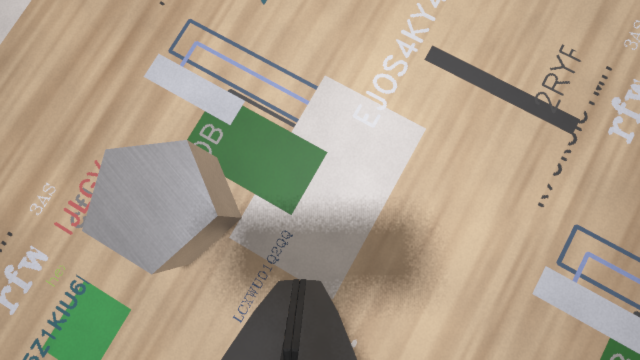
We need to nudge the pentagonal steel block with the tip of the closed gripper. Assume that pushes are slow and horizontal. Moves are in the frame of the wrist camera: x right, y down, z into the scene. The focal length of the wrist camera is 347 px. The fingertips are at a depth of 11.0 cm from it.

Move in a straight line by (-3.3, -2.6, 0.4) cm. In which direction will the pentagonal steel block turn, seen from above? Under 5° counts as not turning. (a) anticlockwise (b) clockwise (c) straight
a

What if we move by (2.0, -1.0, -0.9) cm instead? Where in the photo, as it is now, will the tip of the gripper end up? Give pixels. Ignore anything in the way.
(368, 264)

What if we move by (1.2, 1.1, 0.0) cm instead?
(338, 322)
